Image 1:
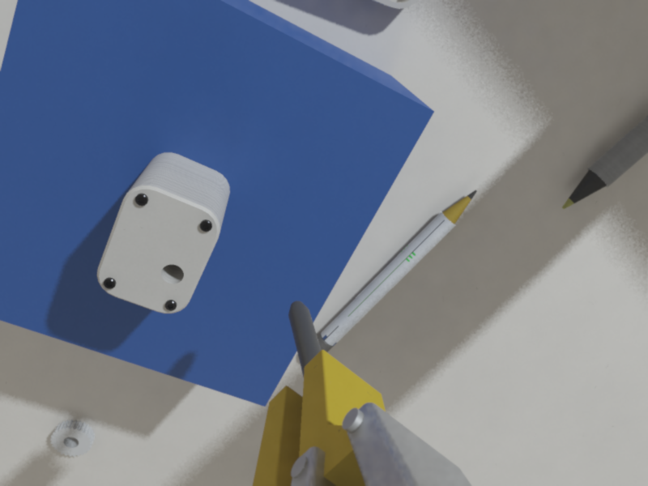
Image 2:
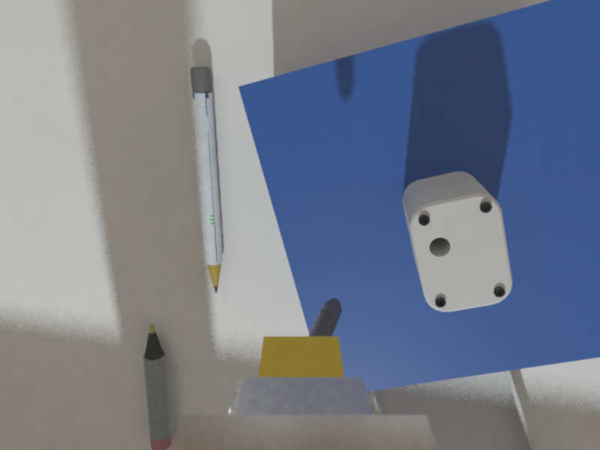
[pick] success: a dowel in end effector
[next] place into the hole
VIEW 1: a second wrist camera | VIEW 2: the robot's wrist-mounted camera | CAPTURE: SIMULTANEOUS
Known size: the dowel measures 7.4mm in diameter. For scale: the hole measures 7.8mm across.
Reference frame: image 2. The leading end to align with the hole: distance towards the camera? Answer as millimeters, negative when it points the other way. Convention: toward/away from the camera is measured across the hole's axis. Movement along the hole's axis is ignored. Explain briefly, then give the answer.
Image 2: leading end at [334, 303], hole at [439, 247]
Image 1: leading end at [296, 306], hole at [172, 274]
Let g be the gap along the axis, d the offset away from image 2's camera, and s the offset to the right in image 2
s ≈ -41.5 mm
In image 2 it looks 5.9 mm out along the axis: 0.38 g + 0.89 d + 0.26 s = 5.9
In image 1 it looks -3.3 mm out along the axis: 0.51 g - 0.85 d - 0.12 s = -3.3
Solving: g = 8.8 mm, d = 15.0 mm
Answer: +15.0
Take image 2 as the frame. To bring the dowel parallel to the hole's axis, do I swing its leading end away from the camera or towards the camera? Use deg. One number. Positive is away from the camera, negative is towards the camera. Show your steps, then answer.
Leading end at [334, 303]
20 mm back along its center line: [322, 331]
If it were straight, that would be at [331, 330]
The difference has a component of 0.2 px away from the camera
At about 2.59 px/mm, that's 0.2 / 2.59 = 0.1 mm
Its back end leans asin(0.1 / 20) = 0° that way
Answer: 0
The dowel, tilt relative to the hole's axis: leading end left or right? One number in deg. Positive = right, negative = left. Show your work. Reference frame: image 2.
Leading end at [334, 303]
20 mm back along its center line: [322, 331]
If it were straight, that would be at [331, 330]
The difference has a component of 9.2 px left
At about 2.88 px/mm, that's 9.2 / 2.88 = 3.2 mm
Its back end leans asin(3.2 / 20) = 9° that way, so its leading end points right
Answer: +9
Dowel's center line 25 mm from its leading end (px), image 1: [310, 354]
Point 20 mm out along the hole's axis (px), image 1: [160, 304]
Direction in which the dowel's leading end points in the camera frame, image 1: [-0.21, -0.50, 0.84]
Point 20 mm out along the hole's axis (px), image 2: [448, 268]
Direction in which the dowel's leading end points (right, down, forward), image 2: [0.27, -0.33, 0.90]
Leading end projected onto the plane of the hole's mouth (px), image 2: [335, 293]
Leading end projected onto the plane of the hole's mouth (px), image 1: [296, 293]
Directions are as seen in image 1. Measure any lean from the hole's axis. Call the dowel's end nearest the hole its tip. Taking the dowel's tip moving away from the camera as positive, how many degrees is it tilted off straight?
-3°
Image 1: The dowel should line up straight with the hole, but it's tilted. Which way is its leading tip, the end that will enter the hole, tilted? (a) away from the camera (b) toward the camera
b
